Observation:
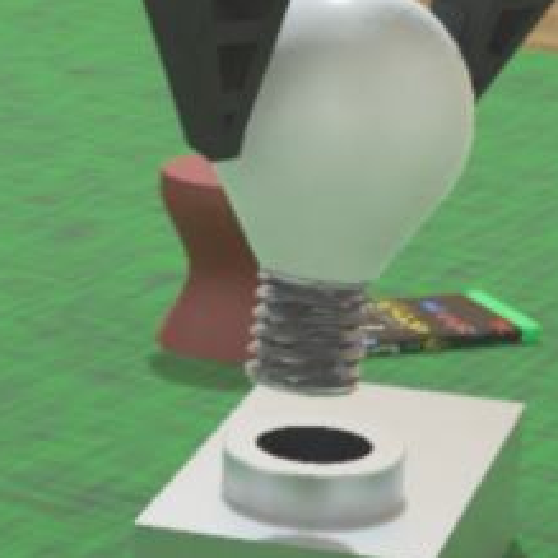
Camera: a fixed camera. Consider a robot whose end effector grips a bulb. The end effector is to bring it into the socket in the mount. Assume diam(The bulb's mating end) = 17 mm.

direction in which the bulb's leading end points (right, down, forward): [-0.13, 0.95, 0.28]
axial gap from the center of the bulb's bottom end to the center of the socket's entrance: 13 mm

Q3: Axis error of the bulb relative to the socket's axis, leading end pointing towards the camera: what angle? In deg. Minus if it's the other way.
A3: +4.7

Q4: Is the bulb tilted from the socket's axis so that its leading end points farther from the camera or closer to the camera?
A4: closer
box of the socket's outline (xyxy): [255, 424, 373, 464]
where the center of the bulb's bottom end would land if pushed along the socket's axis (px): (296, 471)
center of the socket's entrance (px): (314, 444)
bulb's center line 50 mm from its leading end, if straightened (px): (321, 38)

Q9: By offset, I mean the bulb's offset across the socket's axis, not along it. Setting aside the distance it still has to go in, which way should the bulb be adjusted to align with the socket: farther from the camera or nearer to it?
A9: Farther

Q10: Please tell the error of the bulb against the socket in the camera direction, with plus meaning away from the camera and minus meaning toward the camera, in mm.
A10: -13 mm
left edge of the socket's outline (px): (254, 440)

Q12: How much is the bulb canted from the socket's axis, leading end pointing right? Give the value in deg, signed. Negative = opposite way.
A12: -4.5

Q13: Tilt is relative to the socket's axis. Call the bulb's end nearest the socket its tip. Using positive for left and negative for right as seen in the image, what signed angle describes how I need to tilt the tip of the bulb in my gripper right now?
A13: -4.5°
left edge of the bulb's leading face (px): (248, 376)
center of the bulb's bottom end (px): (301, 383)
